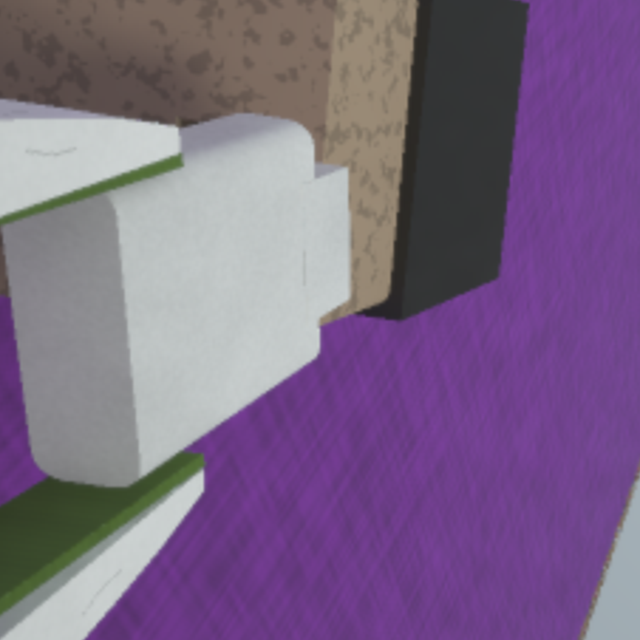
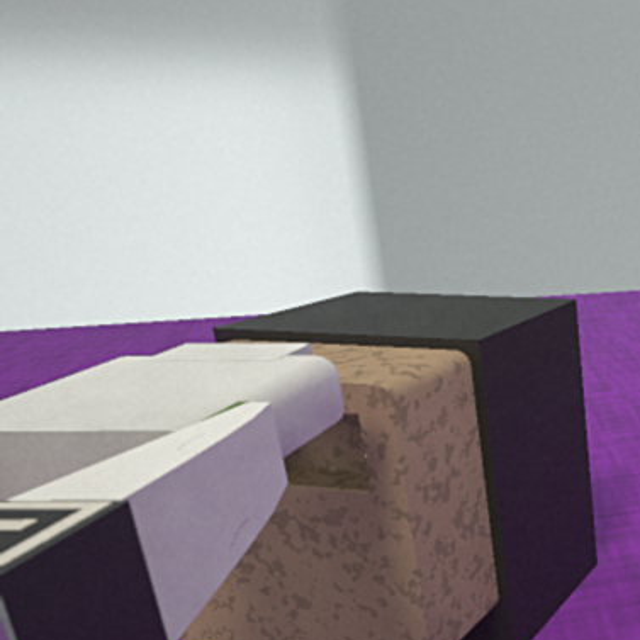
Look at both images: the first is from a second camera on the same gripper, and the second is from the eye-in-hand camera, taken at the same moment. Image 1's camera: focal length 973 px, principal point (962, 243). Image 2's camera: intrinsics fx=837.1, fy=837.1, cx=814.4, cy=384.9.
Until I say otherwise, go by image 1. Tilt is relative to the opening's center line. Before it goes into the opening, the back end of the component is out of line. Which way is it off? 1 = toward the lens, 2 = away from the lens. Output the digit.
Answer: 2
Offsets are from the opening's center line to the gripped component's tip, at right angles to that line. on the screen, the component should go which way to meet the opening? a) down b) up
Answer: b
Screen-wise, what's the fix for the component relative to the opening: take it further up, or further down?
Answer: Take it further up on the screen.
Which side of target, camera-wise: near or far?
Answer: Near.
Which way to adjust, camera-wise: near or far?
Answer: Far.
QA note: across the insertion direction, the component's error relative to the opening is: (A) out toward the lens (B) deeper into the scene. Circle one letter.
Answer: A
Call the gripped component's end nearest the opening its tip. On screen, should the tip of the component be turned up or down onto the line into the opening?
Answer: down
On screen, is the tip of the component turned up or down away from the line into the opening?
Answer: up
